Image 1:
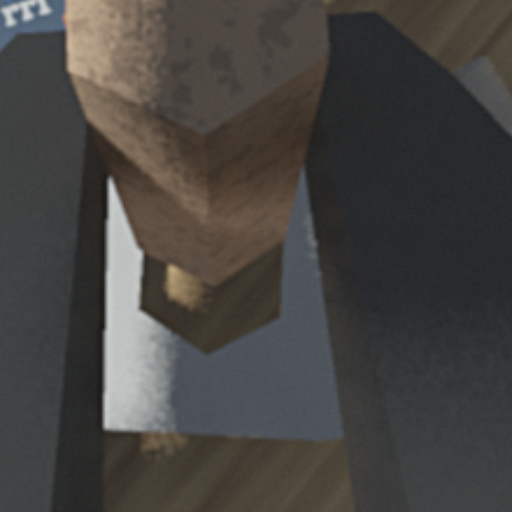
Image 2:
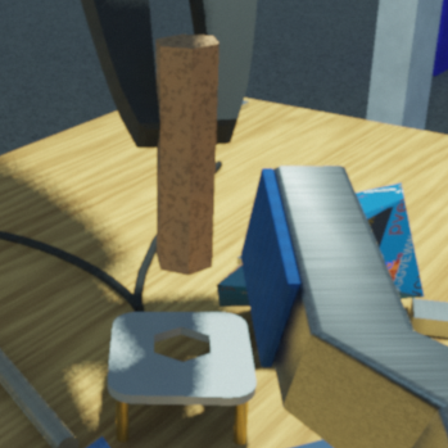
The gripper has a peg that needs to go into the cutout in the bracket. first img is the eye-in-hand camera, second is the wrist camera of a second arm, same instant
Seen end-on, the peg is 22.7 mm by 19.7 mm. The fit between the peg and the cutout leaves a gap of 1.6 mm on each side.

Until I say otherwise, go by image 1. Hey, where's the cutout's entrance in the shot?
x=211, y=272

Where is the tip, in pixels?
x=208, y=202

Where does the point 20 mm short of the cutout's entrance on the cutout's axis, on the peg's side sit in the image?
x=210, y=252

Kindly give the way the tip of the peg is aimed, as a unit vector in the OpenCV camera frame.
[-0.02, 0.27, 0.96]

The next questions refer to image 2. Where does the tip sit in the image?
x=184, y=261

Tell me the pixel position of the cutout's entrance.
x=182, y=343

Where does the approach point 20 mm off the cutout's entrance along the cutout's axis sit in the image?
x=182, y=300

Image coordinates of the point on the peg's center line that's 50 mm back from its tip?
x=185, y=136

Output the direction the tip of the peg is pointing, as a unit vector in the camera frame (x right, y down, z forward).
[0.04, 0.90, 0.44]

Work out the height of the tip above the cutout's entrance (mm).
39 mm

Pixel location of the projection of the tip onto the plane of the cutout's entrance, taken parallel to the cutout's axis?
x=183, y=348

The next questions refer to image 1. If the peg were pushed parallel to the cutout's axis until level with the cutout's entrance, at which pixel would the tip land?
x=211, y=248

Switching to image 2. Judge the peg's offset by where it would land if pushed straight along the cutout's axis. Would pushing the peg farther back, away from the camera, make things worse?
No

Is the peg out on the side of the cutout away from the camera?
No

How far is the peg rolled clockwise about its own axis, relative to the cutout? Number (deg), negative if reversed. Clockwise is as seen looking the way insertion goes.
-7

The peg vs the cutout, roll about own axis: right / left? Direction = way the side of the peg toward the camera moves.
right

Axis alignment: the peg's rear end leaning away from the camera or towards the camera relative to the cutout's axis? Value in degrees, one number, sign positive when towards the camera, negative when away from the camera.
0

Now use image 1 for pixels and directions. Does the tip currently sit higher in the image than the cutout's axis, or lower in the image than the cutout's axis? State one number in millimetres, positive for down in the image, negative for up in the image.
-4
